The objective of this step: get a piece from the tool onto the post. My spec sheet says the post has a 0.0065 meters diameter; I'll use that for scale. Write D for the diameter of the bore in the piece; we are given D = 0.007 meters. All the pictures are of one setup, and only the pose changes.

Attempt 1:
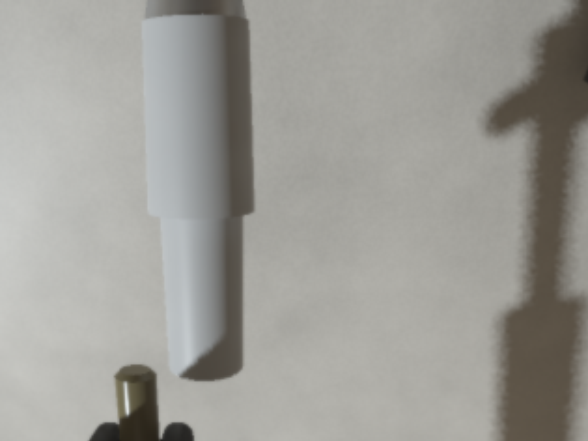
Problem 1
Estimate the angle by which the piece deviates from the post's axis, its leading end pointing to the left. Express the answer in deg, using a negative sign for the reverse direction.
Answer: -1
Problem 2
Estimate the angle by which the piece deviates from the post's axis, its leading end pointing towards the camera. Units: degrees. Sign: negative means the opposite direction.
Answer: -1
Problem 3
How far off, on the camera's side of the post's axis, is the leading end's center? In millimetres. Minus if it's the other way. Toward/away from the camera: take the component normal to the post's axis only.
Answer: 1.0
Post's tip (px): (135, 369)
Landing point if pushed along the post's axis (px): (206, 369)
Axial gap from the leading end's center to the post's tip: 0.3 mm

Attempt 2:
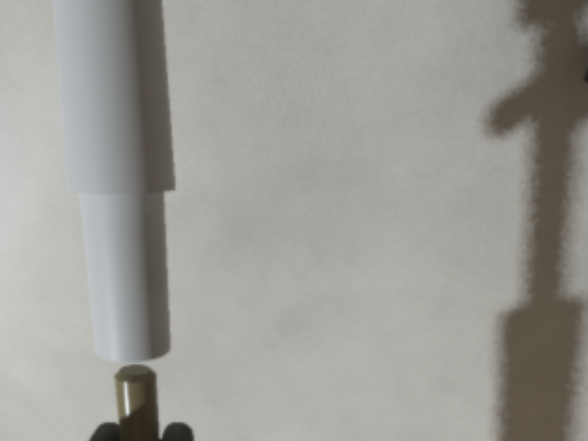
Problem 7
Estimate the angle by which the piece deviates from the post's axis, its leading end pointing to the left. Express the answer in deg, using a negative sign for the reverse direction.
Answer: 0
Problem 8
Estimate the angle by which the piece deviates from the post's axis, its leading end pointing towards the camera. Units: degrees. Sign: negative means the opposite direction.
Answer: 0
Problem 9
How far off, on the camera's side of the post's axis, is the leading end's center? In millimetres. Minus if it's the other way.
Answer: 0.0
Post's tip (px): (135, 369)
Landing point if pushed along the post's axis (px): (135, 369)
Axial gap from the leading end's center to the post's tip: 3.0 mm

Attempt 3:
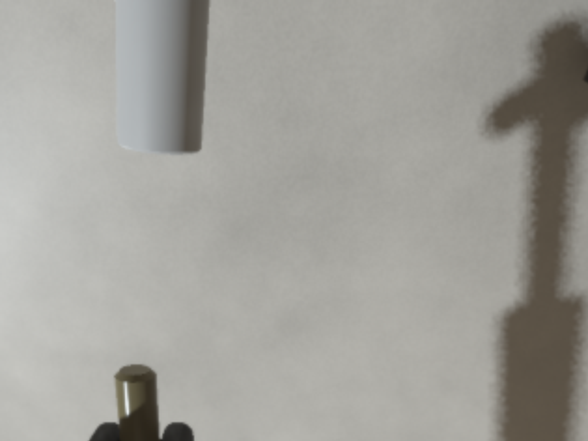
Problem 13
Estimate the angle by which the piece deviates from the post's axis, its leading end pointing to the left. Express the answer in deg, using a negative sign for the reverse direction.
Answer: 4
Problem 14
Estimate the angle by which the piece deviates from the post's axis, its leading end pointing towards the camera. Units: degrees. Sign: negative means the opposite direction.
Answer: -7
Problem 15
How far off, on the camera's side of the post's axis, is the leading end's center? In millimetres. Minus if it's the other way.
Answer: -2.5
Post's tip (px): (135, 369)
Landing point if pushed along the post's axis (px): (169, 362)
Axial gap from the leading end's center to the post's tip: 30.5 mm

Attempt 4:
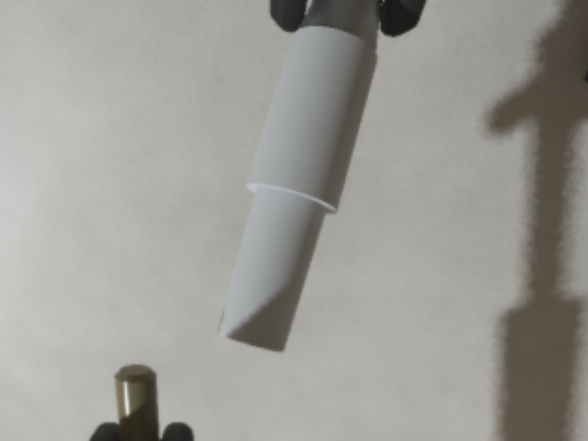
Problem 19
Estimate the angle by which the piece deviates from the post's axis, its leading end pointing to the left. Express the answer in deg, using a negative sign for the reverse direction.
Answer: 16
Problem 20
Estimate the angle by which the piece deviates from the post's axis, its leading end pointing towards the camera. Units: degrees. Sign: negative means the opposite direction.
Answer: 12
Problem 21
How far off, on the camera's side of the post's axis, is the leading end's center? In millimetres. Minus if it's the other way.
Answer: -6.0
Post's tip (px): (135, 369)
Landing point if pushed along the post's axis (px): (249, 354)
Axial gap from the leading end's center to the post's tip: 2.0 mm

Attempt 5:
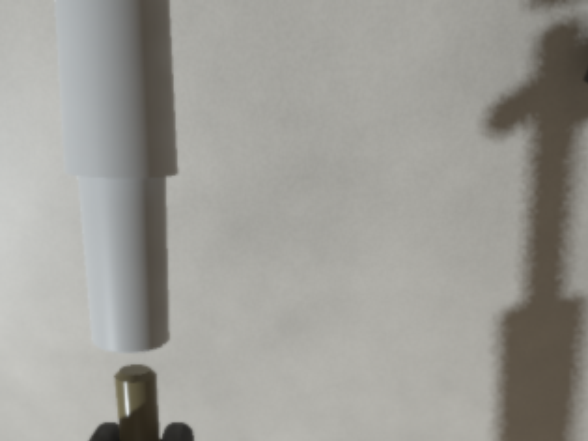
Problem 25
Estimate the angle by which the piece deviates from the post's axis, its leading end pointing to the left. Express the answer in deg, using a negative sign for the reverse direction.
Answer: 1
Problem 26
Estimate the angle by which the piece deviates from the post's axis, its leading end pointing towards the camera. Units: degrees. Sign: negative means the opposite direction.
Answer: -2
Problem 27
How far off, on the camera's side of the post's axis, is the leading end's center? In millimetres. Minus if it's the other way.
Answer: 1.7
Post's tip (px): (135, 369)
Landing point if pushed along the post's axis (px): (133, 373)
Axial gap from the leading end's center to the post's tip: 5.2 mm
